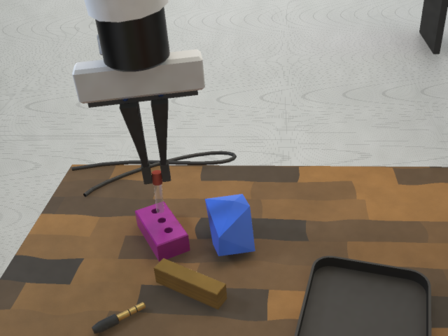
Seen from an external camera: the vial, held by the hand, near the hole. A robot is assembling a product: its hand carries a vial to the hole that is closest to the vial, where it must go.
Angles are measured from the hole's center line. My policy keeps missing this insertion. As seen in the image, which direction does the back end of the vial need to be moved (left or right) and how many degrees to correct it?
Left, 3 degrees
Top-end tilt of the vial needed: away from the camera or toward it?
The top end needs tilting 6° toward the camera.
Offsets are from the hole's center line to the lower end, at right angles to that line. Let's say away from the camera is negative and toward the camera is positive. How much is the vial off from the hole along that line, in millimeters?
+3 mm
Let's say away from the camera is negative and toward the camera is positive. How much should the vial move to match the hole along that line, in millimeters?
-3 mm
